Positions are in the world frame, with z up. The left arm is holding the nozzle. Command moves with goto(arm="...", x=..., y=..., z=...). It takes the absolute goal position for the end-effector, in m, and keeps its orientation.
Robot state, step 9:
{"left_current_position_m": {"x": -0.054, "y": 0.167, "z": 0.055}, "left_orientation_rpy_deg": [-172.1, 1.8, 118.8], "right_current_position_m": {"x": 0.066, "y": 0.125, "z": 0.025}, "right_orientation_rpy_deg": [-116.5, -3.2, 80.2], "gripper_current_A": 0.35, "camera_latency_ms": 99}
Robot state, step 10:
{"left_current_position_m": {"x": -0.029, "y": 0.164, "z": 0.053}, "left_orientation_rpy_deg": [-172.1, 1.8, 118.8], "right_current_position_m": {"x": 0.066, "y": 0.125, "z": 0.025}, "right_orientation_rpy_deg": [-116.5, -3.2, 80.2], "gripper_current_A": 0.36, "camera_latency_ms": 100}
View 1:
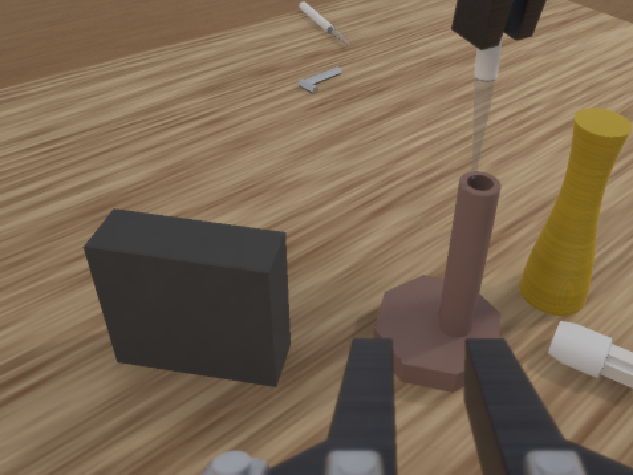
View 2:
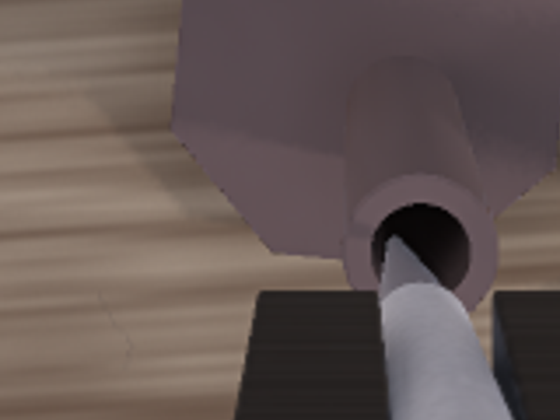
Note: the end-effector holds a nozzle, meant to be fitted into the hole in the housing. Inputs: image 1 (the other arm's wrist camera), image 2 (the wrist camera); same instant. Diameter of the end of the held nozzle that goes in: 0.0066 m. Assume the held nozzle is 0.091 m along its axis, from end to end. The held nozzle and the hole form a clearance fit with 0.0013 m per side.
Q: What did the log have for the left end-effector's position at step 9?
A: {"x": -0.054, "y": 0.167, "z": 0.055}
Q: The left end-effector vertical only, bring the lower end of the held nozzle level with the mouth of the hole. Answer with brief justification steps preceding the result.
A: Now at {"x": -0.029, "y": 0.164, "z": 0.053}
Move by {"x": 0.000, "y": 0.000, "z": -0.002}
x: -0.029 + 0.000 = -0.029
y: 0.164 + 0.000 = 0.164
z: 0.053 - 0.002 = 0.051
=> goto(arm="left", x=-0.029, y=0.164, z=0.051)
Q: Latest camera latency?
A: 100 ms
